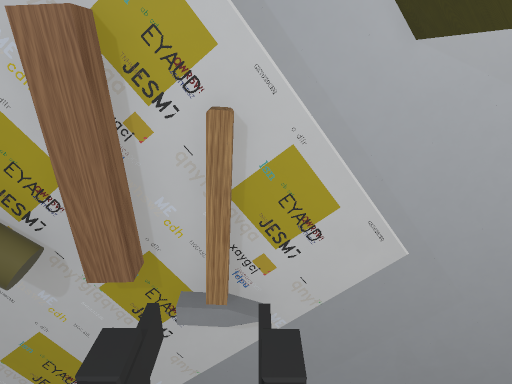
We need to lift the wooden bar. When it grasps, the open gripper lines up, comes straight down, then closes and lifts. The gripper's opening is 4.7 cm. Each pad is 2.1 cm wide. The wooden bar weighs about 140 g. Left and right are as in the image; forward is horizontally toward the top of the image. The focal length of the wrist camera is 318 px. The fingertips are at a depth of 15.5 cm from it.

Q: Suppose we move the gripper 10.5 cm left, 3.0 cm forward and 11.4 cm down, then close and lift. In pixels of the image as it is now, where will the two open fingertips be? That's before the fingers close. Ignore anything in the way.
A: [65, 178] and [125, 178]

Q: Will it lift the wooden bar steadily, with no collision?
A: Yes.
